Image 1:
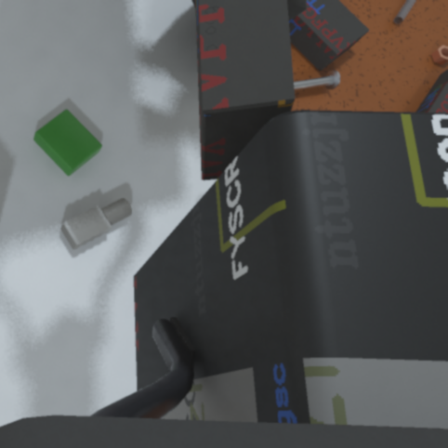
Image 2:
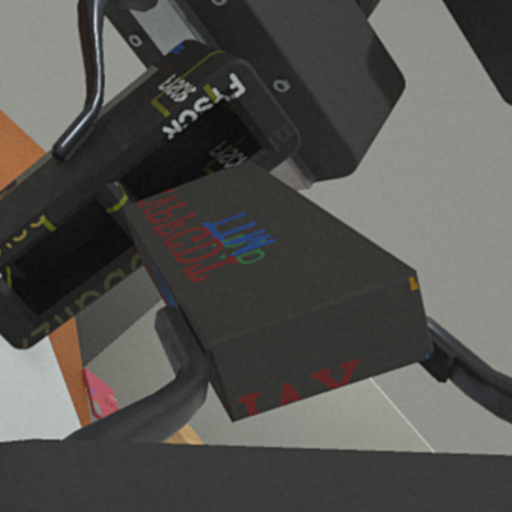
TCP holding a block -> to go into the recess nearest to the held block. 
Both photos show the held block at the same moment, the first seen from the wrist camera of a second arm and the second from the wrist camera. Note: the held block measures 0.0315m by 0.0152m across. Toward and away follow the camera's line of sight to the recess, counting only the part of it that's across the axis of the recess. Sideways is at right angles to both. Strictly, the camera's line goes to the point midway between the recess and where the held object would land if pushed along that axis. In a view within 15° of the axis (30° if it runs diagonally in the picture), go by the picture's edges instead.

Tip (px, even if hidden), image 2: (193, 211)

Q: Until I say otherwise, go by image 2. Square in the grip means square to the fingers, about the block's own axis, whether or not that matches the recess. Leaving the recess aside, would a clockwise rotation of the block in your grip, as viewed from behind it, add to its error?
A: No

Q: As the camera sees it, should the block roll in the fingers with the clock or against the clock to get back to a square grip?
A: with the clock
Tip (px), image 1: (240, 147)
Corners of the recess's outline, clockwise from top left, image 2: (115, 184), (226, 97), (265, 150), (156, 232)
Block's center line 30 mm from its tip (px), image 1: (234, 24)
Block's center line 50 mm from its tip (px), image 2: (271, 296)
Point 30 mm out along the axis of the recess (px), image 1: (271, 51)

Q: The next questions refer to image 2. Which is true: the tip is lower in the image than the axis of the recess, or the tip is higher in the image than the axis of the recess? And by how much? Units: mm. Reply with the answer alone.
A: Lower, 7.9 mm

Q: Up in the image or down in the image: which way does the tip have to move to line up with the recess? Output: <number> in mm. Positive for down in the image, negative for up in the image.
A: -7.9
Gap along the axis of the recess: 11.2 mm
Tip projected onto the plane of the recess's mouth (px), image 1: (245, 197)

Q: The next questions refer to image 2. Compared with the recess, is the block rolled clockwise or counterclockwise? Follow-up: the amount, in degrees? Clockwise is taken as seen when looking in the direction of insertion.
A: Clockwise, 19°
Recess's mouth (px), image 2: (189, 167)

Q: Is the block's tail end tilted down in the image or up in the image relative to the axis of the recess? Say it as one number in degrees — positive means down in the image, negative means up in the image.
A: -2

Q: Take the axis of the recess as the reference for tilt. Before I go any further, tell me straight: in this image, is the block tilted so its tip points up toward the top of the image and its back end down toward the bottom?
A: No
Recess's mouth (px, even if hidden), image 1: (286, 184)
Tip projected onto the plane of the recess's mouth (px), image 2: (182, 197)
